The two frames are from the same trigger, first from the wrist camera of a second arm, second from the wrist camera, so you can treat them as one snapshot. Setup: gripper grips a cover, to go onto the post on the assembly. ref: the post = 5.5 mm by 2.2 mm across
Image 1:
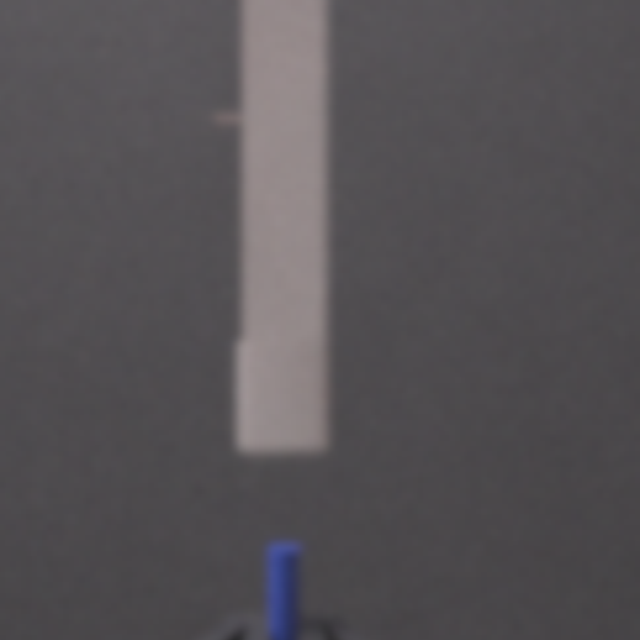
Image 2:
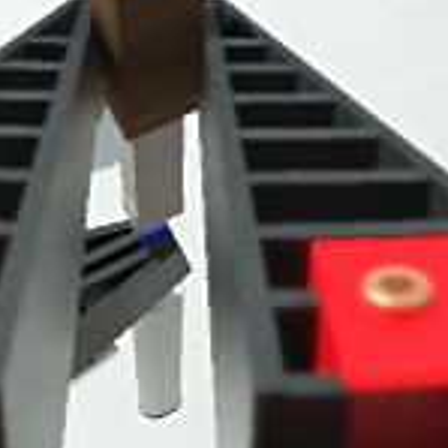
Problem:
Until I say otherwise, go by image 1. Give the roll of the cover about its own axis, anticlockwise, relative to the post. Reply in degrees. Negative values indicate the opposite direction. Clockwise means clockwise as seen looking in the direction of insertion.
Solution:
0.0

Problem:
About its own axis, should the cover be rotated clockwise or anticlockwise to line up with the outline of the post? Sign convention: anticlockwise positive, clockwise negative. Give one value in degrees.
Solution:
0.0

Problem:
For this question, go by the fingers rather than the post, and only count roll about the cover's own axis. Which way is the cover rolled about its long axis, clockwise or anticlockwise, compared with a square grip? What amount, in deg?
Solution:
Anticlockwise, 27.0°
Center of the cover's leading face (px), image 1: (284,449)
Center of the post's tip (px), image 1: (285,548)
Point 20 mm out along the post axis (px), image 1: (284,296)
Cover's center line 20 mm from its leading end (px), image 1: (284,197)
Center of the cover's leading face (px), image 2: (153,209)
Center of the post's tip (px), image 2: (153,225)
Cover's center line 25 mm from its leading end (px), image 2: (151,150)
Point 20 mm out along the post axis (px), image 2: (152,182)
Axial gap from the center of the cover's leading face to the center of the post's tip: 7.9 mm
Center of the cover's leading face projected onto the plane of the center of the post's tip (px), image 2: (153,225)
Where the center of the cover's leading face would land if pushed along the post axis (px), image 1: (285,548)
